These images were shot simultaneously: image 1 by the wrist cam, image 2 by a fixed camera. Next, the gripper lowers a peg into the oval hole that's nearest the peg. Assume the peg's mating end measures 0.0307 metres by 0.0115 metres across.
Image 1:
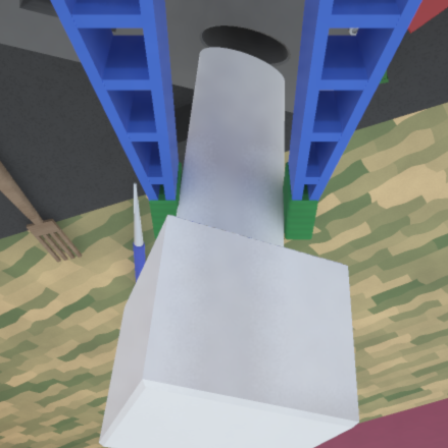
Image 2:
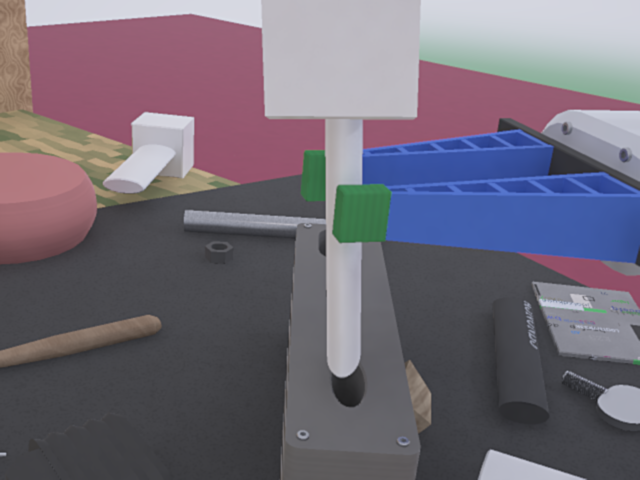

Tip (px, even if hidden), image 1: (242, 66)
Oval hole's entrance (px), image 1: (245, 46)
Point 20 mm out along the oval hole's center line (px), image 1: (248, 79)
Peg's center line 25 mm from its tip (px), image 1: (239, 116)
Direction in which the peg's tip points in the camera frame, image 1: [0.06, -0.83, 0.55]
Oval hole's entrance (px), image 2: (348, 379)
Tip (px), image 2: (343, 356)
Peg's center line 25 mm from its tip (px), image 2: (343, 290)
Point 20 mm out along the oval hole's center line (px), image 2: (353, 330)
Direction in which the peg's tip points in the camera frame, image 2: [0.01, 0.94, 0.35]
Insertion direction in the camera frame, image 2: [-0.08, 0.91, 0.40]
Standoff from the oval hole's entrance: 0.0091 m
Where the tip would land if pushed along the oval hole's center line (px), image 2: (341, 378)
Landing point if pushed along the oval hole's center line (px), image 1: (242, 52)
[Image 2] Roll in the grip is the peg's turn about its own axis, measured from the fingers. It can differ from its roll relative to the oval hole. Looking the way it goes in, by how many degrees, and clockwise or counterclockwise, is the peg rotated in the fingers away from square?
It's rotated 21° clockwise away from square.
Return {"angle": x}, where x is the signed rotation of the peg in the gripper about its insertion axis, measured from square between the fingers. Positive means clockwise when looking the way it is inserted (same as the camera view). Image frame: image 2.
{"angle": 21}
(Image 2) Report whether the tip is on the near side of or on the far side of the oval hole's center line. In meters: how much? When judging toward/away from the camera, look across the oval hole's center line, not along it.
0.0004 m to the far side
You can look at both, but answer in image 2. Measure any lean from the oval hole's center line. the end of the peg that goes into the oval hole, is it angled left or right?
right
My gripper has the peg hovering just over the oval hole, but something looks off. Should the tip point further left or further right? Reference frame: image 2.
Further left.
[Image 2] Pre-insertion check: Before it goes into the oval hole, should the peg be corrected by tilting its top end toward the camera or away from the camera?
Its top end should be tilted 3° toward the camera.
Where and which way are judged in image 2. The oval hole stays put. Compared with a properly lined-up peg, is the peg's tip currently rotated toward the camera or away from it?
The tip is rotated 3° toward the camera.
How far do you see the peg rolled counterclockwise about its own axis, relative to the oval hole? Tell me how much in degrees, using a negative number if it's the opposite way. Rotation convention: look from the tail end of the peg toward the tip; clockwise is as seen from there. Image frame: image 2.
-5
